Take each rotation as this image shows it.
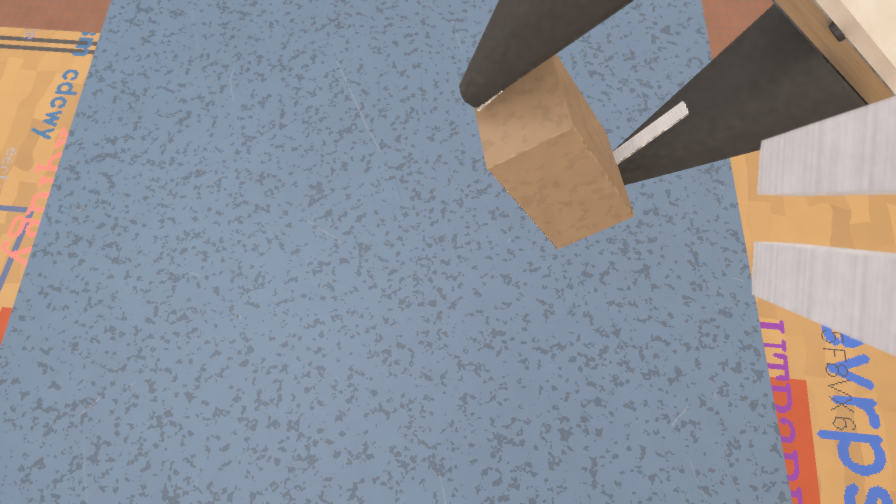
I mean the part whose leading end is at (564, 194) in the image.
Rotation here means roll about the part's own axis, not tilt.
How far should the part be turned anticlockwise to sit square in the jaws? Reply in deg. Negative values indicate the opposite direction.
16

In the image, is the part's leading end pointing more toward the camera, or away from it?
Toward
